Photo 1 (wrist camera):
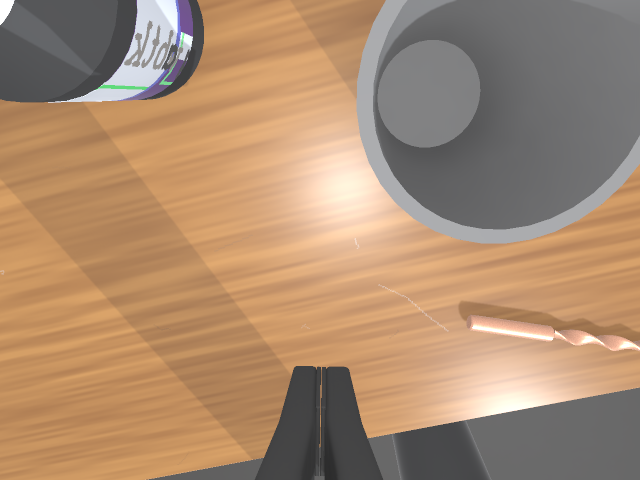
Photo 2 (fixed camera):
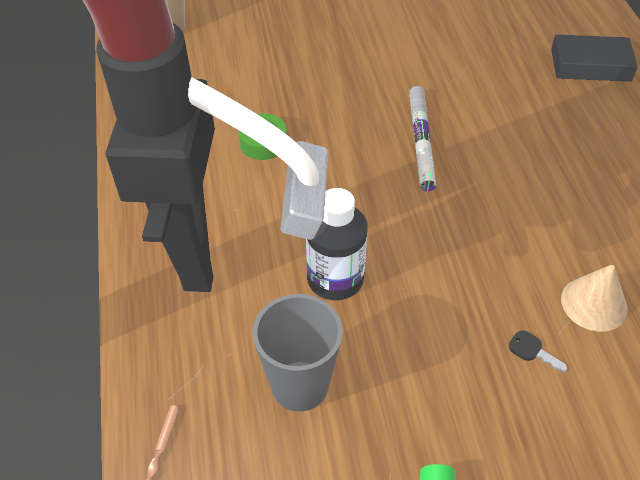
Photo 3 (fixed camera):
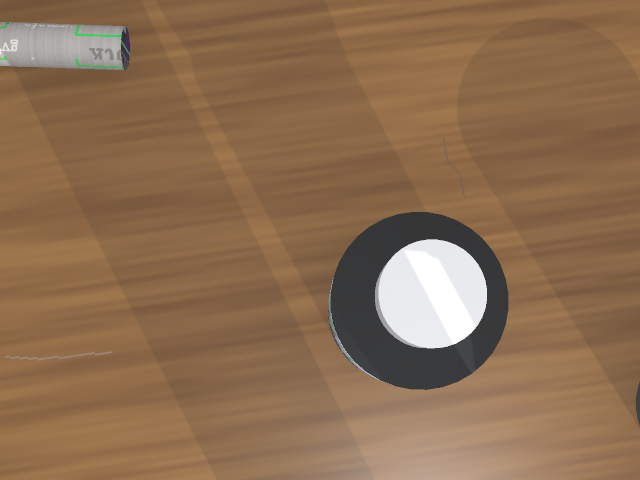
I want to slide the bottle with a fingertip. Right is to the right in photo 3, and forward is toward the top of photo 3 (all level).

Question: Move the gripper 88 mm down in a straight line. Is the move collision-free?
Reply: No.
